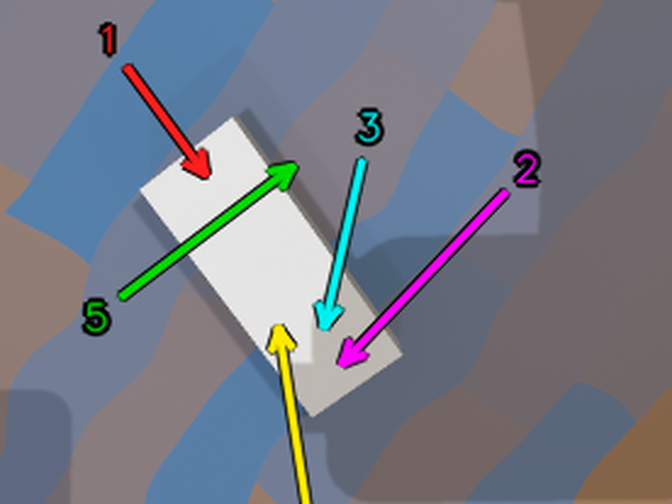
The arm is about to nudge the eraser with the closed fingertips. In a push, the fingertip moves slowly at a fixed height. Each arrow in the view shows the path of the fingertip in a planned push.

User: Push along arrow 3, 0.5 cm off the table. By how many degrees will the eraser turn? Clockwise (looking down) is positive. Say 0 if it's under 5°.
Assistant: 30
